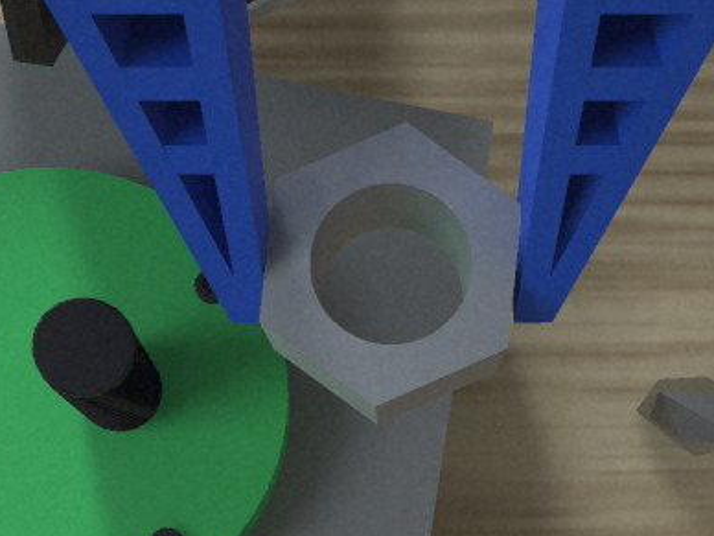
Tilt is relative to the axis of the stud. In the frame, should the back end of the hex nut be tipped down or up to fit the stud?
up
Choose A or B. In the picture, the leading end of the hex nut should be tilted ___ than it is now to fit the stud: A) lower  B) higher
A
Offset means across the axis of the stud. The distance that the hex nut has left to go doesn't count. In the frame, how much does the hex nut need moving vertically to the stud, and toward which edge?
3.8 mm, toward the top edge
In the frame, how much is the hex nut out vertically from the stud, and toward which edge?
3.8 mm, toward the bottom edge
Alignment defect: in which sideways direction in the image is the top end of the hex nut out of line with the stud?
Left
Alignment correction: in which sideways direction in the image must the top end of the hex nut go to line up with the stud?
Right
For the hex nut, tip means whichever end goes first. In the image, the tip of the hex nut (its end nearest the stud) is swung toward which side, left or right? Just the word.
right
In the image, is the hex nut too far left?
No
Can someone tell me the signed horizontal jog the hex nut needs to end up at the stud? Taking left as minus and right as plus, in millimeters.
-43.5 mm
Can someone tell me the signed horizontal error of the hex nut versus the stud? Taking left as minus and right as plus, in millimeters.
+43.5 mm
